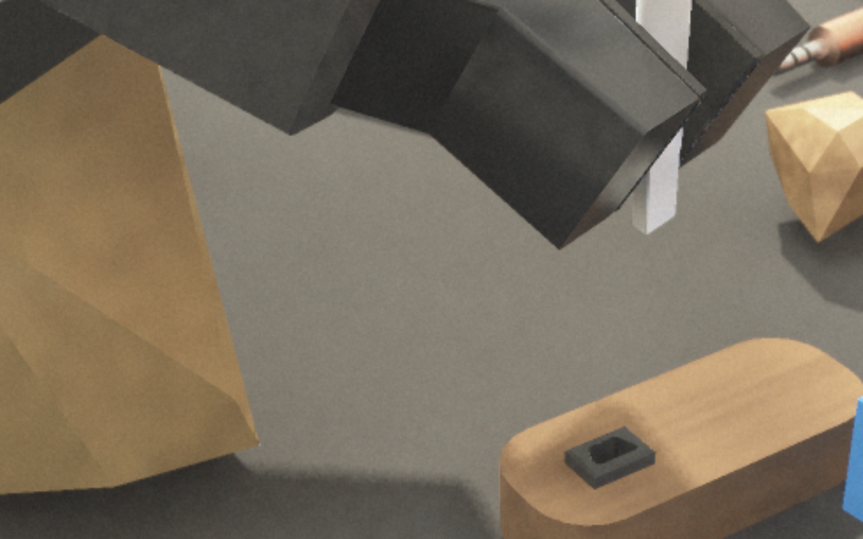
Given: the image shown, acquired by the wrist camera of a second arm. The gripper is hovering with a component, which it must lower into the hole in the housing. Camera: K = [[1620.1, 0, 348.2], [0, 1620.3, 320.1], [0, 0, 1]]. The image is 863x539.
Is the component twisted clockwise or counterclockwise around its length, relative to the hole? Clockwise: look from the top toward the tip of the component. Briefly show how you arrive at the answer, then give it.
Across its tip, its midline runs from (640, 217) to (661, 225)
Matched to the hole, that would run from (643, 216) to (658, 226)
So it's rolled about 18° counterclockwise
Answer: counterclockwise
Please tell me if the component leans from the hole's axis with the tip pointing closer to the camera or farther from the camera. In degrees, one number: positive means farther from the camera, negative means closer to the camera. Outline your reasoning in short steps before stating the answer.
If it were straight, the component would be seen about 60° from end-on
It's seen about 61° from end-on
Its top leans 61 - 60 = 1° farther from the camera, so its tip points closer to the camera
Answer: -1
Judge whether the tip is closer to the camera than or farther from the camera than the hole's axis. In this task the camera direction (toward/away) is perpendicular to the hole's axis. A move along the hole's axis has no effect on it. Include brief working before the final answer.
Tip at (651, 221), hole at (610, 449)
Gap along the axis ≈ 35.2 mm
Pushed straight in, it lands at (639, 475)
Its miss has a component of 24.6 px closer to the camera
Scale that way ≈ 5.2 px/mm
Offset = 24.6 / 5.2 = 4.7 mm
Answer: closer
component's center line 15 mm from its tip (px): (658, 93)
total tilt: 1°
